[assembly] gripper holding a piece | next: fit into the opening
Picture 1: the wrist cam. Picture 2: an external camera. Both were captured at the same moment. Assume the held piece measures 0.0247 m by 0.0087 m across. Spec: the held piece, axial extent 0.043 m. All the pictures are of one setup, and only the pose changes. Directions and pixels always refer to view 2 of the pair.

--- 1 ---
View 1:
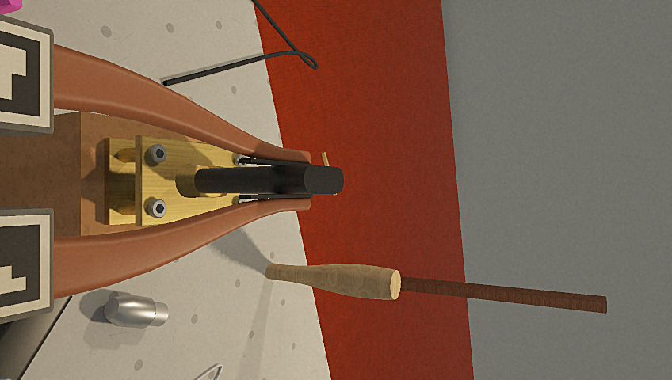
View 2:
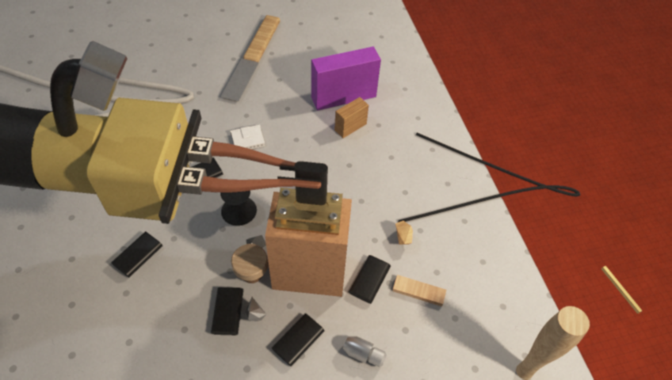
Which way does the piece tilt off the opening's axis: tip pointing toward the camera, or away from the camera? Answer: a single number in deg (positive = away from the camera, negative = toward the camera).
0
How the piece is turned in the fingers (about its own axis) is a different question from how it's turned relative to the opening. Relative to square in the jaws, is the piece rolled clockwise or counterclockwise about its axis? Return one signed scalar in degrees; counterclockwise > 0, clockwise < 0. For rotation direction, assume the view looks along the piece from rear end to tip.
0
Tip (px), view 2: [311, 199]
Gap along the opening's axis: 7.2 mm

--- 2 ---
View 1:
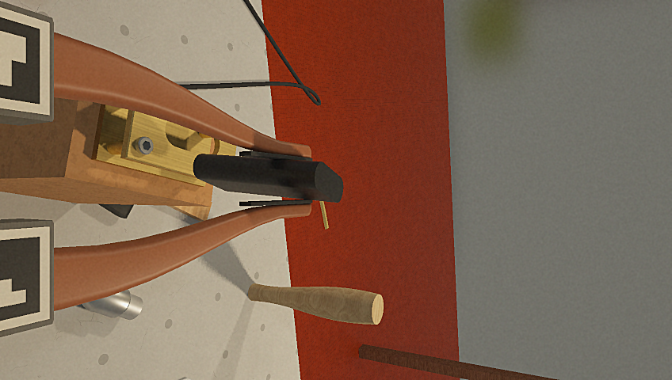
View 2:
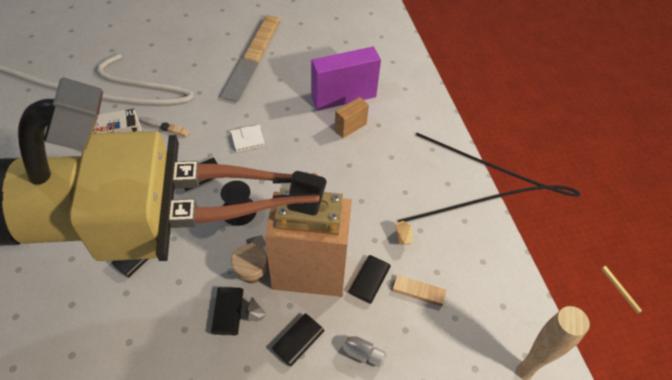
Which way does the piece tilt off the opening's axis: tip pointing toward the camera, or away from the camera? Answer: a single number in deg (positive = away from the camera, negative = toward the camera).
+5
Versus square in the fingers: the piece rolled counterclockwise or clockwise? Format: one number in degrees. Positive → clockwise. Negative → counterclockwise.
+14
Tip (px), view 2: [302, 208]
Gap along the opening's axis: 17.8 mm

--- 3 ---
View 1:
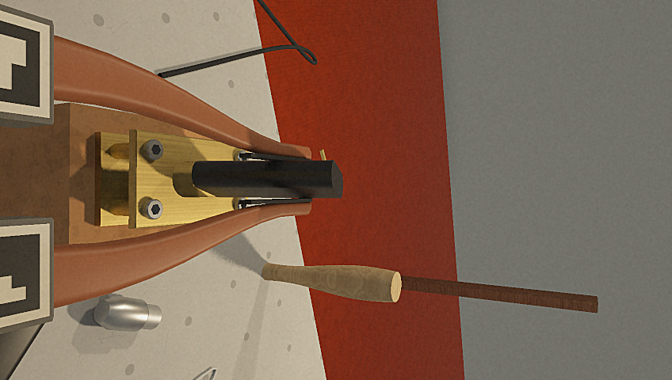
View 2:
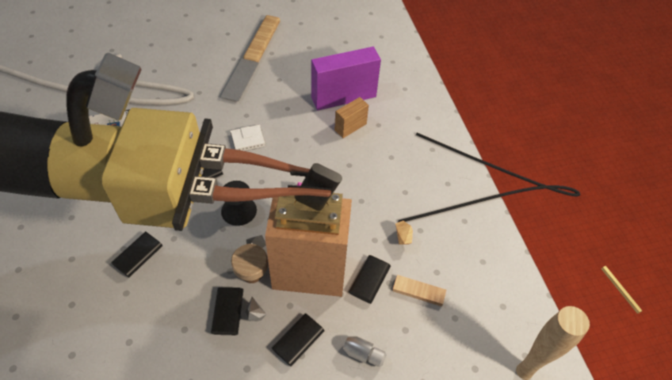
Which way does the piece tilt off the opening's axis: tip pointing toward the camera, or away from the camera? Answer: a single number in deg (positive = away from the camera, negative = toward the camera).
+2
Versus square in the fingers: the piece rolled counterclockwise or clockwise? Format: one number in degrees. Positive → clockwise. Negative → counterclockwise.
+11
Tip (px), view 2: [308, 201]
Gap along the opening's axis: 4.0 mm

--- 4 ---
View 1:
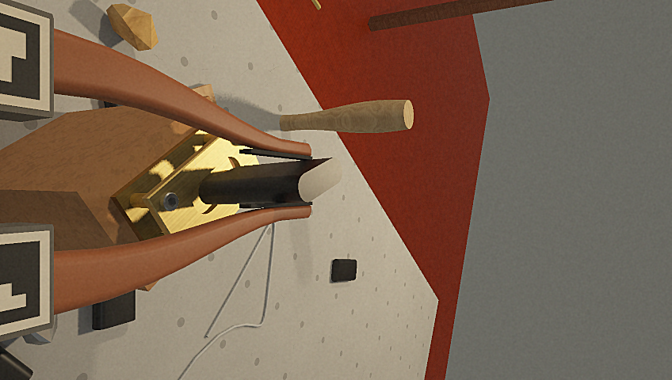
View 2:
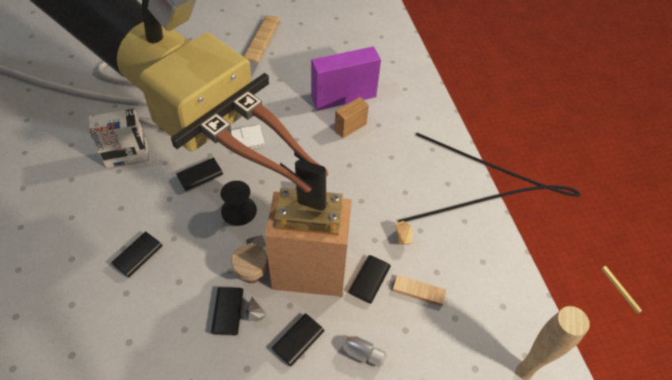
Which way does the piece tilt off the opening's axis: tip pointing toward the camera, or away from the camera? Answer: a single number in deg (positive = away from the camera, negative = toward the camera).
-5
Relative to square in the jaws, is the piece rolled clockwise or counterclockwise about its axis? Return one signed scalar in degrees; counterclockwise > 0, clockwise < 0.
+20
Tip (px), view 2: [311, 203]
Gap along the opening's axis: 2.6 mm

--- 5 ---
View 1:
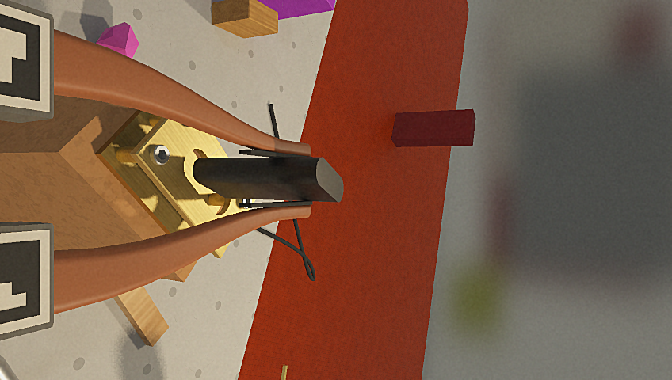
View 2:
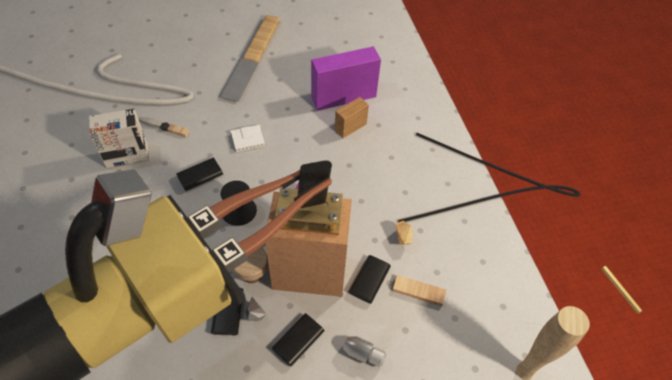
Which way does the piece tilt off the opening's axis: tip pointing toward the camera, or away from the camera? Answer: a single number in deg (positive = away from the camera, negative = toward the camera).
-4
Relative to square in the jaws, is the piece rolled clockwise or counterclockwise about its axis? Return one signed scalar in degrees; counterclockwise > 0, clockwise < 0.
-19
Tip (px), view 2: [311, 201]
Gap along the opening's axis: 1.4 mm
